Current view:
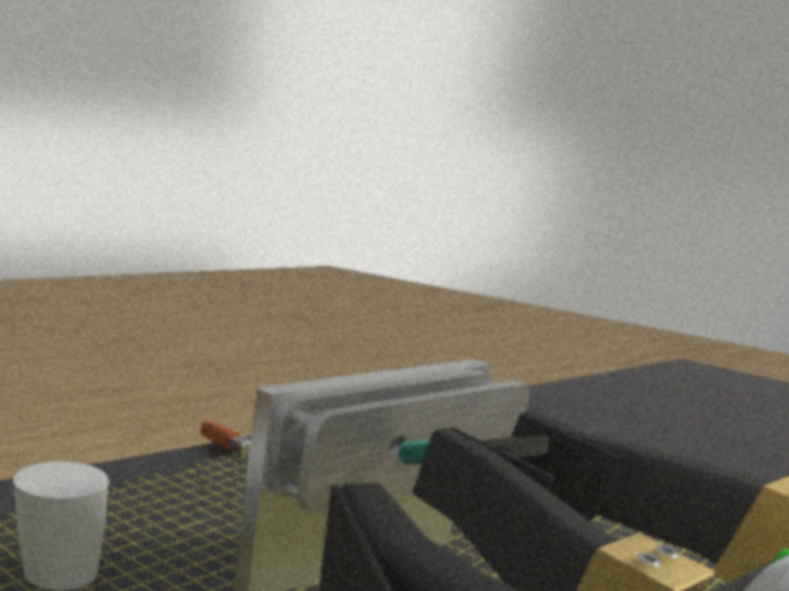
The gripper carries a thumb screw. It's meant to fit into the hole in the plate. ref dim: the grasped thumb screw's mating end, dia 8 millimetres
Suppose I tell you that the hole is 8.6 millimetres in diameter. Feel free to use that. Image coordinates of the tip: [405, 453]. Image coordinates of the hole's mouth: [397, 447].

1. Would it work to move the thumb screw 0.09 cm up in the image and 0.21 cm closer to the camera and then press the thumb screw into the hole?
Not yet. That move goes the wrong way. Swing the thumb screw's back end 19° down in the image and 9° farther from the camera, pivoting on its tip. Move the thumb screw 0.09 cm up in the image and 0.21 cm farther from the camera. Then slide it straight in.
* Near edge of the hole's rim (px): [390, 444]
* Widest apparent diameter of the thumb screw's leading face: 22 px
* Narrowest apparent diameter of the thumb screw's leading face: 16 px
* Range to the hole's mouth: 29.2 cm
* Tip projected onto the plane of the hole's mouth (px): [393, 448]
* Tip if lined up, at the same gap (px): [410, 452]
